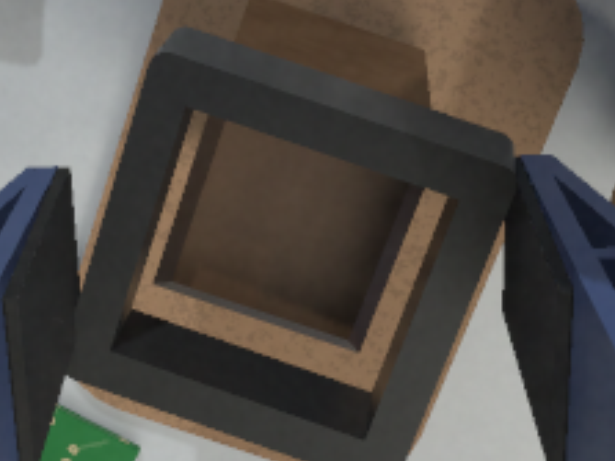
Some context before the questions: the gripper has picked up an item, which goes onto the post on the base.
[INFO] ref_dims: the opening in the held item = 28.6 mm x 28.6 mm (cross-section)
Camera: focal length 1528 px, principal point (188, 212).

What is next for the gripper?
Tilt the item's back end 3 deg right, pivoting on its leading end. Then guide it straight on.

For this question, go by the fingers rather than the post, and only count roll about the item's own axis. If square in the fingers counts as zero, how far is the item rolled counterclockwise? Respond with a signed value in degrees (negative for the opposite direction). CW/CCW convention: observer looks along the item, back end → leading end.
-19
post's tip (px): (289, 229)
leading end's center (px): (290, 238)
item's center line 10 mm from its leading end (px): (279, 272)
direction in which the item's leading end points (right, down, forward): [0.17, -0.34, 0.93]
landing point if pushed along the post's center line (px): (291, 228)
